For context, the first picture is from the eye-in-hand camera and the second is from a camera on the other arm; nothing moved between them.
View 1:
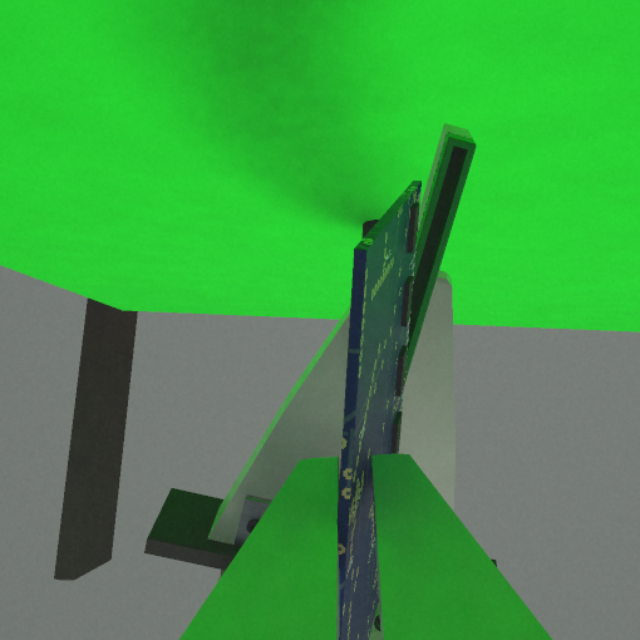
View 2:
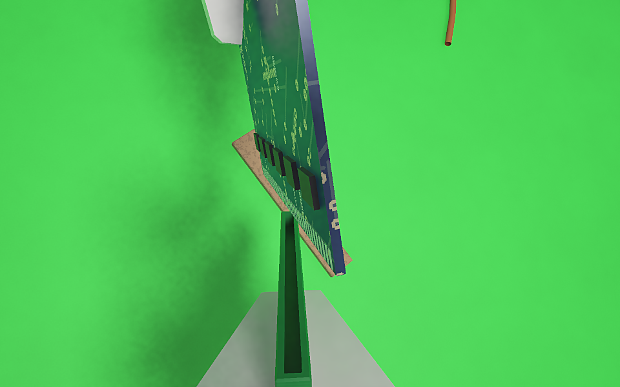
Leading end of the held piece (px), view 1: (401, 380)
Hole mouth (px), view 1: (407, 327)
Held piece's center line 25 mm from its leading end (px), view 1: (381, 436)
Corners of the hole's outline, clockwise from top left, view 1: (453, 148), (467, 152), (368, 483), (356, 480)
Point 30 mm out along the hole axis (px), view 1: (407, 387)
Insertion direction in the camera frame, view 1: [-0.02, -0.30, 0.95]
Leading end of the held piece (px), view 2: (288, 205)
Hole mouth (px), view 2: (290, 262)
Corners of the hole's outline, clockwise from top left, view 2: (285, 212), (293, 212), (302, 370), (284, 371)
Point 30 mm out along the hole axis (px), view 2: (287, 156)
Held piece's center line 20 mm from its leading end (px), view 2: (274, 127)
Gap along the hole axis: 18 mm
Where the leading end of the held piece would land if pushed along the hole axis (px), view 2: (290, 269)
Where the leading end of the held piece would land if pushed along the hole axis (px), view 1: (402, 344)
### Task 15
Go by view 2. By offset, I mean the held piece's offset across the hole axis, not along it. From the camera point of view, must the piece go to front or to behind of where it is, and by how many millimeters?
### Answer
To behind, 5 mm
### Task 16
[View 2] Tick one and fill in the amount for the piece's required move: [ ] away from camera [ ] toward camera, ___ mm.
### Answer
Away from camera, 5 mm
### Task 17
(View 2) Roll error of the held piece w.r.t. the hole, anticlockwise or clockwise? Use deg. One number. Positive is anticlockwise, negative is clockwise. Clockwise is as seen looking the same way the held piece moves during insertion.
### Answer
11
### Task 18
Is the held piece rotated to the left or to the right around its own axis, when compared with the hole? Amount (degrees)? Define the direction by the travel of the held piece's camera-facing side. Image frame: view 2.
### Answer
11° right
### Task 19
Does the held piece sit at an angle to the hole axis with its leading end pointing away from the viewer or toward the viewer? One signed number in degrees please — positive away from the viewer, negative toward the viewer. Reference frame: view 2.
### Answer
-1
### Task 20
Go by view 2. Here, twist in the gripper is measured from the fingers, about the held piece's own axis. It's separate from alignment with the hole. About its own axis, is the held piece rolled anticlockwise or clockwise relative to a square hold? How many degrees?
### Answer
5° clockwise
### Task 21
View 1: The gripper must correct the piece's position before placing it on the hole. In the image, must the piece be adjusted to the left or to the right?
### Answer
To the right
